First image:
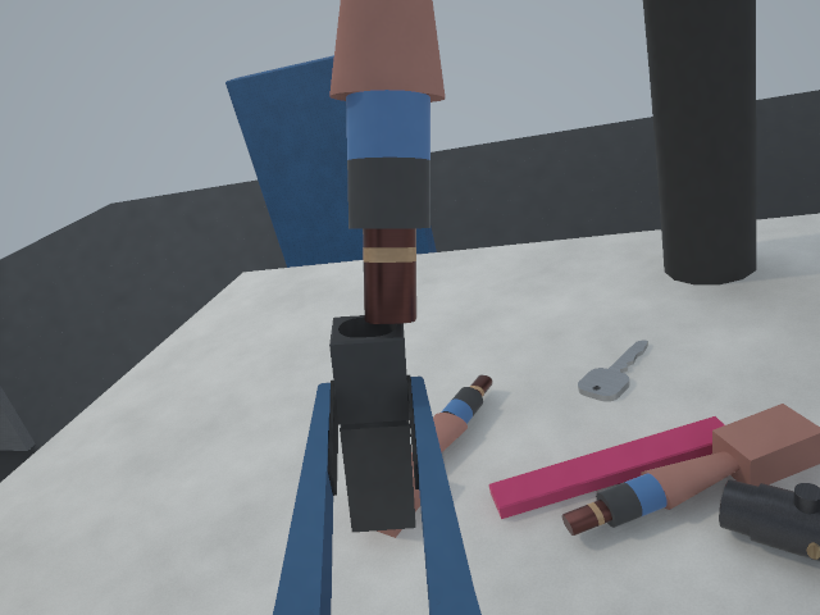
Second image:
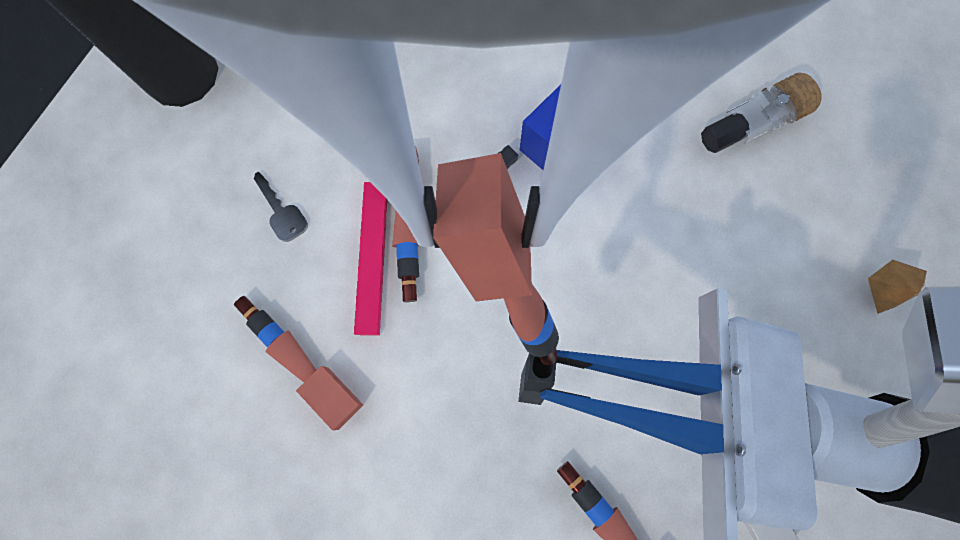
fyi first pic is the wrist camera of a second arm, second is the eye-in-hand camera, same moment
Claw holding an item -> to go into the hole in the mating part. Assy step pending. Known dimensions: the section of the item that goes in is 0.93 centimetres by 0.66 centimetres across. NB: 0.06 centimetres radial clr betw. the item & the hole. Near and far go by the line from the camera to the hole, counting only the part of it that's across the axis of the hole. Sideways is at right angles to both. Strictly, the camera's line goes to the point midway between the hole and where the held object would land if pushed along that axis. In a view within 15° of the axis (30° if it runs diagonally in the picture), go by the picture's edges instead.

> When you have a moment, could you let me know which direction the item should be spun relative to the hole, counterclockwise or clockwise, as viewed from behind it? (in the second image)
Clockwise
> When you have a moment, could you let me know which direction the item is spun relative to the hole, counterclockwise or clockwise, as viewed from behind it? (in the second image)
Counterclockwise
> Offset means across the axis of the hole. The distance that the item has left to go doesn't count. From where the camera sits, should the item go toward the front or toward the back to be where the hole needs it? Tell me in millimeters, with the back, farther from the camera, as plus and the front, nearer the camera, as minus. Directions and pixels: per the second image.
-4.6 mm
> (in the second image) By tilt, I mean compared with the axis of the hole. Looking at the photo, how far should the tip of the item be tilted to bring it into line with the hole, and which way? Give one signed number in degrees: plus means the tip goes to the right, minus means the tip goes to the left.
-18.0°
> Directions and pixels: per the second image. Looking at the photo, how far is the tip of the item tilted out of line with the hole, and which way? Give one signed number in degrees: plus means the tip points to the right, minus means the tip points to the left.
18.0°
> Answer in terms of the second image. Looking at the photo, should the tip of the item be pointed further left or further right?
It should be pointed further left.
